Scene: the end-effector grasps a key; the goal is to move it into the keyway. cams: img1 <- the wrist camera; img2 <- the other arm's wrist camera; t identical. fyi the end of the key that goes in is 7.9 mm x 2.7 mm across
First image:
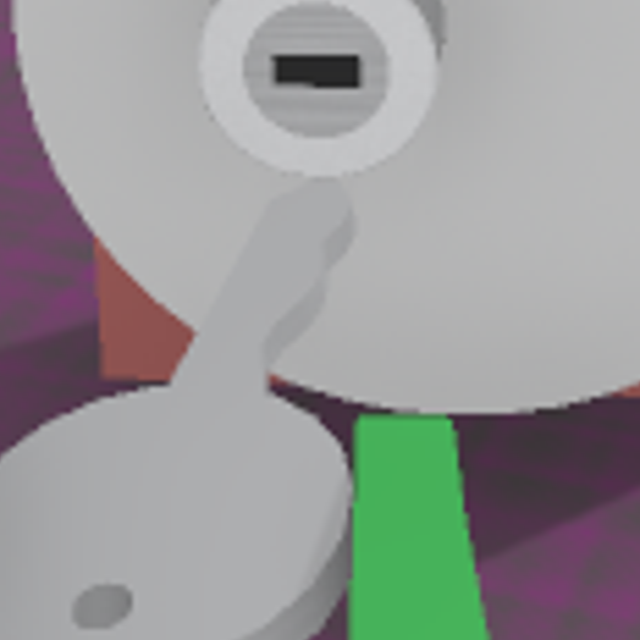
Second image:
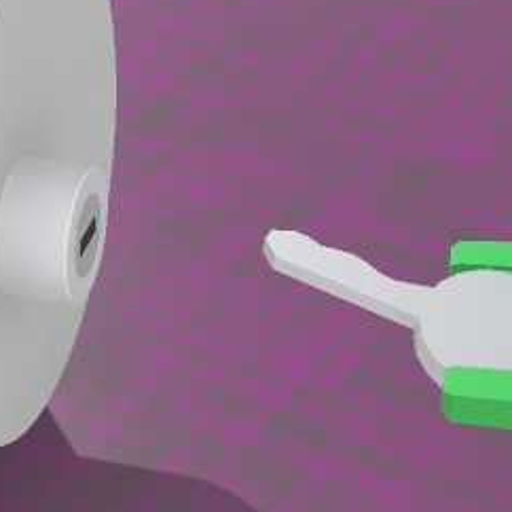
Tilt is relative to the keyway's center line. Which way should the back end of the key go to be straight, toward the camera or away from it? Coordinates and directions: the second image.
Away from the camera, by 5°.

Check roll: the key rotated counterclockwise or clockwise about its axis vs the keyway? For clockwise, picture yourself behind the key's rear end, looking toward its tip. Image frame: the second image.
counterclockwise

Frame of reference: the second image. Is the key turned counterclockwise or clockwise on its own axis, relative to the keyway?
counterclockwise

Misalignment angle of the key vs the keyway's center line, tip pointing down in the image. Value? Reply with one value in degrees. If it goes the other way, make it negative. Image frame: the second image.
-15

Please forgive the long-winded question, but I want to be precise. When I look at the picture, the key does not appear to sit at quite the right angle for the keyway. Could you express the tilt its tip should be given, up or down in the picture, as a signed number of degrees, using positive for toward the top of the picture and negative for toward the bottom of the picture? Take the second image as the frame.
-15°

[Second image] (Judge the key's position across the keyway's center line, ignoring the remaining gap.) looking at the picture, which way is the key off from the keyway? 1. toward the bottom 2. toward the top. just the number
2

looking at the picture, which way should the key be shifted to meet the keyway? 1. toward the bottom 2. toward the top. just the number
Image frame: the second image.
1

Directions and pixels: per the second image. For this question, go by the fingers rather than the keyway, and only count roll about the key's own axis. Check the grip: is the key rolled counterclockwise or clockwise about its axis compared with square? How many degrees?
8° counterclockwise

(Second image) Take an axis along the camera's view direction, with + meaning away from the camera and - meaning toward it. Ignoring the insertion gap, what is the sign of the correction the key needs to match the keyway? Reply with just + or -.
-

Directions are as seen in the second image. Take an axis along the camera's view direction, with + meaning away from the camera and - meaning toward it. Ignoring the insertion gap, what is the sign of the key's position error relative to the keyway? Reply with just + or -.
+
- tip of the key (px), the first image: (329, 194)
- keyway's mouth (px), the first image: (316, 71)
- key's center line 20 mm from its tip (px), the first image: (250, 350)
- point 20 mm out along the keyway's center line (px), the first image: (292, 163)
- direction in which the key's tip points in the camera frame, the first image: [0.27, -0.52, 0.81]
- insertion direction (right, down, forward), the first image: [0.07, -0.39, 0.92]
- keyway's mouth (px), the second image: (87, 236)
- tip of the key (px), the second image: (267, 240)
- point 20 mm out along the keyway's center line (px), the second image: (208, 253)
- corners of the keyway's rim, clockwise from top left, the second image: (95, 213), (95, 230), (80, 258), (79, 241)
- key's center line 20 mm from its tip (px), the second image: (384, 290)
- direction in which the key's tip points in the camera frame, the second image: [-0.86, -0.40, 0.31]
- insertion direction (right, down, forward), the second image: [-0.95, -0.16, 0.26]
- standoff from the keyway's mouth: 28.4 mm
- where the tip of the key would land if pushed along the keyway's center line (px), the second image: (94, 215)
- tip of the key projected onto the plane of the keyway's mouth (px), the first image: (358, 58)
